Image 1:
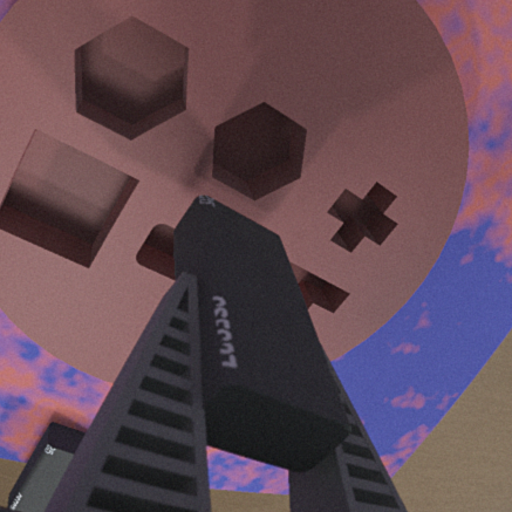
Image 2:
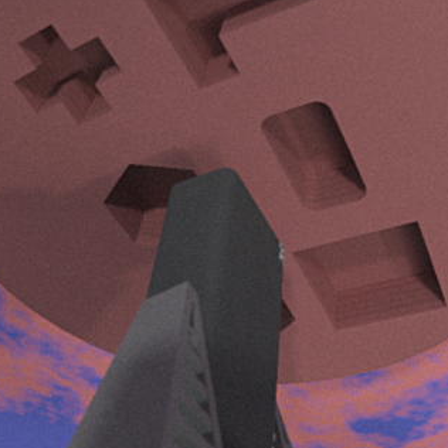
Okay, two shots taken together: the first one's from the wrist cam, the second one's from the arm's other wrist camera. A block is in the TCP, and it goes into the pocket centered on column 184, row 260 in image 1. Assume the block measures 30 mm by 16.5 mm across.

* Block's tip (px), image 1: (228, 236)
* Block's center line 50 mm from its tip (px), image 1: (252, 349)
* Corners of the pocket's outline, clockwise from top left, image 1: (157, 220), (237, 259), (210, 296), (131, 261)
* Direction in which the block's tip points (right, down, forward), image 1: [-0.15, -0.58, 0.80]
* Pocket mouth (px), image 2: (315, 159)
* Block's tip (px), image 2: (229, 221)
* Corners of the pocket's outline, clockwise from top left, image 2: (256, 120), (325, 97), (370, 197), (306, 214)
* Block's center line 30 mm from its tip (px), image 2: (216, 322)
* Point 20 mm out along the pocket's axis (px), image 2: (313, 213)
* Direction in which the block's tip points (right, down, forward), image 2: [0.09, -0.79, 0.60]
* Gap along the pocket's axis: 15.8 mm
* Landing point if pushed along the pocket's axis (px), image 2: (237, 180)
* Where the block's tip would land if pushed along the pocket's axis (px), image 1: (221, 212)
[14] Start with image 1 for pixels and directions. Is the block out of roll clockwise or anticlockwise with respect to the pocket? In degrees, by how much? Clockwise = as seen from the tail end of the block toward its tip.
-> 0°
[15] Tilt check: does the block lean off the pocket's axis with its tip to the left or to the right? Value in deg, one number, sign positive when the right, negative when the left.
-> 2
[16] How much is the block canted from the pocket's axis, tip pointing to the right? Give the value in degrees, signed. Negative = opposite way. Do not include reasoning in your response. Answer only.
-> 2
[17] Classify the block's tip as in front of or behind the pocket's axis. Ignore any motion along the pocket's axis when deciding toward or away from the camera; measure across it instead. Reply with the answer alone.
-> In front
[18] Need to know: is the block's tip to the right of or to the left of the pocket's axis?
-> Right
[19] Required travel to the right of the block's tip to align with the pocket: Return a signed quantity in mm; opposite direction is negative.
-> -14.6
